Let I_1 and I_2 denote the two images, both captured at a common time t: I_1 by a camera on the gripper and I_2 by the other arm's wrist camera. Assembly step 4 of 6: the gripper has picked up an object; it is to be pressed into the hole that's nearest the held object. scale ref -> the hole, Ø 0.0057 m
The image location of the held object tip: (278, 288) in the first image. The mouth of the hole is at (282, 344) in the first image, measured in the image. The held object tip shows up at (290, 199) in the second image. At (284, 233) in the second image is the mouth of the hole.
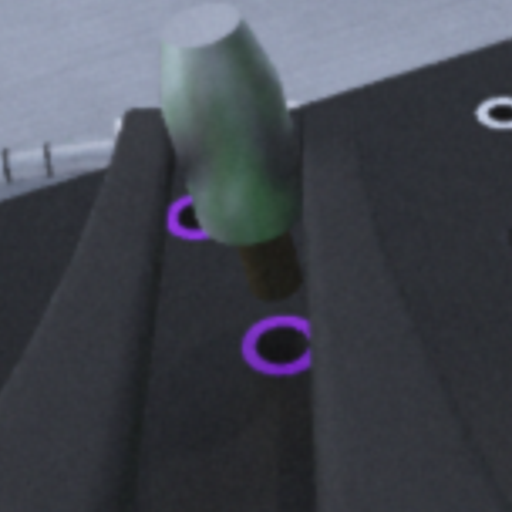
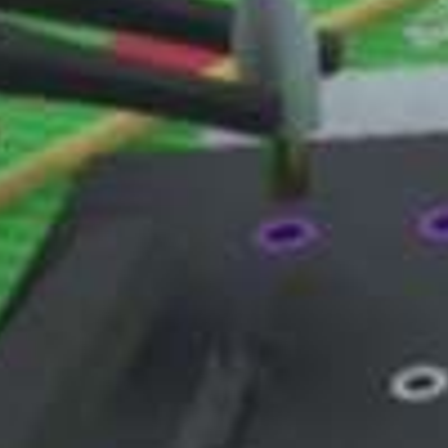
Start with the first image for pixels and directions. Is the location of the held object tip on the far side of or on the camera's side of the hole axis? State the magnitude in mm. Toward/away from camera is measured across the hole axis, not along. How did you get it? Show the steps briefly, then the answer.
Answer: The first image: tip at (278, 288), hole at (282, 344)
The second image: tip at (290, 199), hole at (284, 233)
Let g be the gap along the axis, d the offset away from the first image's camera, and s the offset to the right in the first image
s ≈ 0.2 mm
In the first image it looks 5.7 mm out along the axis: 0.7 g + 0.71 d = 5.7
In the second image it looks 4.6 mm out along the axis: 0.89 g - 0.26 d - 0.38 s = 4.6
Solving: g = 5.9 mm, d = 2.2 mm
Answer: 2.2 mm to the far side

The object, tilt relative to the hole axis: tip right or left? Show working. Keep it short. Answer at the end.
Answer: Tip at (278, 288)
30 mm back along its center line: (206, 43)
If it were straight, that would be at (251, 37)
The difference has a component of 45.8 px left
At about 11.29 px/mm, that's 45.8 / 11.29 = 4.1 mm
Its tail end leans asin(4.1 / 30) = 8° that way, so its tip points right
Answer: right
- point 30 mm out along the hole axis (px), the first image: (256, 106)
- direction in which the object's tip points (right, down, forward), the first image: [0.22, 0.80, 0.56]
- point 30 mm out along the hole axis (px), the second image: (247, 42)
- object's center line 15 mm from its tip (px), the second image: (280, 99)
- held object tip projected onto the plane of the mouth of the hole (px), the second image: (297, 236)
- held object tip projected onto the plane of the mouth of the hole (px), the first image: (282, 330)

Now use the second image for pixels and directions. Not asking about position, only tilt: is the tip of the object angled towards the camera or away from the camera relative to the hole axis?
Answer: towards

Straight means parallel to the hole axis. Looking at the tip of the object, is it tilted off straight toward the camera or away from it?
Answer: Toward
